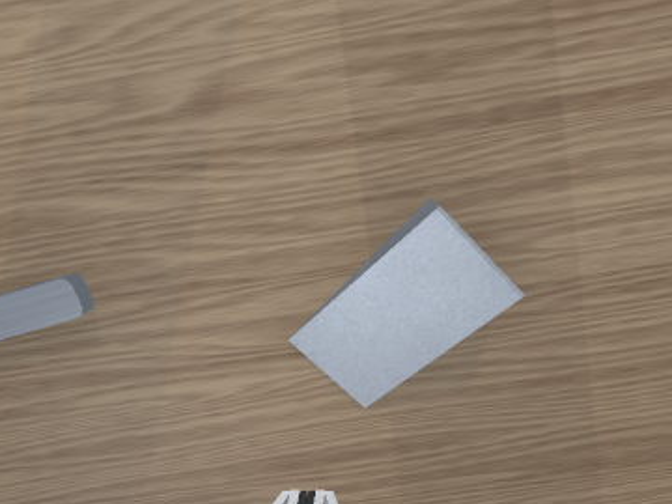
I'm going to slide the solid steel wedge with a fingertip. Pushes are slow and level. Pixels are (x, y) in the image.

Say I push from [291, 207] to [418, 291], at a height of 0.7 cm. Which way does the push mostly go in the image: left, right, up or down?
right

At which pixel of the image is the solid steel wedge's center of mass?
[418, 295]

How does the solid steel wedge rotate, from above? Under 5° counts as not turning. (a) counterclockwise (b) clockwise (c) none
c
